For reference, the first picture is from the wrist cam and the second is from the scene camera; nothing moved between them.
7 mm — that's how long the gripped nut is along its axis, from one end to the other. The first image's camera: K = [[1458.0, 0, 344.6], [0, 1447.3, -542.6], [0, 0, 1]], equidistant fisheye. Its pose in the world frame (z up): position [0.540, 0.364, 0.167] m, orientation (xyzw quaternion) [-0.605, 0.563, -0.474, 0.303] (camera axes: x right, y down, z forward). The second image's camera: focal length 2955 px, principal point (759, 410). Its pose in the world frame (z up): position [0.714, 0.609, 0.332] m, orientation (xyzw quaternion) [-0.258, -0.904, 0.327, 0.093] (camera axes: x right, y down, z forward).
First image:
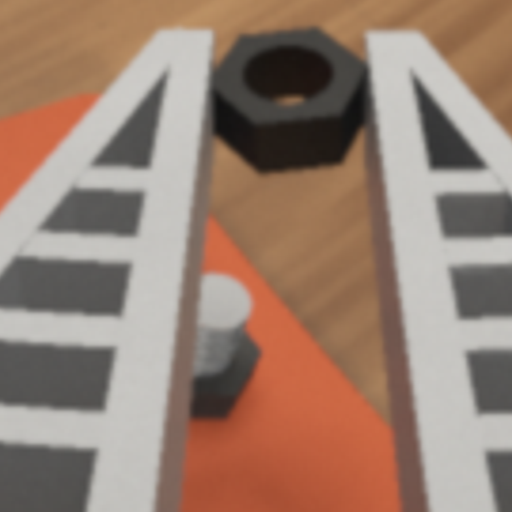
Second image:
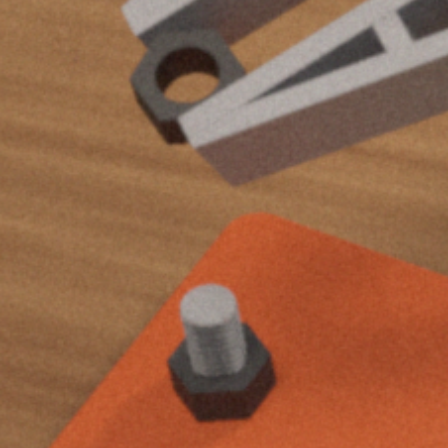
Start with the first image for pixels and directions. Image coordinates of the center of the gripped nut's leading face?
(290, 126)
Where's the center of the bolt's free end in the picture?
(217, 299)
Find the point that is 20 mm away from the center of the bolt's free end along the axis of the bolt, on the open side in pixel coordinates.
(252, 197)
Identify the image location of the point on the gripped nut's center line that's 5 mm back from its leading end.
(288, 87)
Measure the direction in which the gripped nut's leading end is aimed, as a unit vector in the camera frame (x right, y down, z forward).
[0.02, 0.96, 0.28]
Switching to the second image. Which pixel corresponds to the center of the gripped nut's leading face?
(195, 101)
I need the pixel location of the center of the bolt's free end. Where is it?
(207, 304)
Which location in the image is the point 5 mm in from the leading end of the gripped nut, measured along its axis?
(189, 81)
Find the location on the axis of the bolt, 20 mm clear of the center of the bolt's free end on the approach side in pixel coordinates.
(186, 203)
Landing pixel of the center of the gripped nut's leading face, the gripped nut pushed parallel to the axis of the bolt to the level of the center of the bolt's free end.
(234, 291)
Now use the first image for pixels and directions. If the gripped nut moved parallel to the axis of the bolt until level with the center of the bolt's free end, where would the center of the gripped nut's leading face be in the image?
(220, 329)
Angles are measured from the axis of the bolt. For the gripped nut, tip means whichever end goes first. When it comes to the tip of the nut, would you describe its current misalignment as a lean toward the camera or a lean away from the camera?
Toward
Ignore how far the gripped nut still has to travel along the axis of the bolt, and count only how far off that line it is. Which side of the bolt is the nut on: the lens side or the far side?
the lens side
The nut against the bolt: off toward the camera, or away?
toward the camera
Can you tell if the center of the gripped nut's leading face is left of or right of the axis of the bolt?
Right
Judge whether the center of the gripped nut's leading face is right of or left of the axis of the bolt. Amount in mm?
Right, 1.3 mm
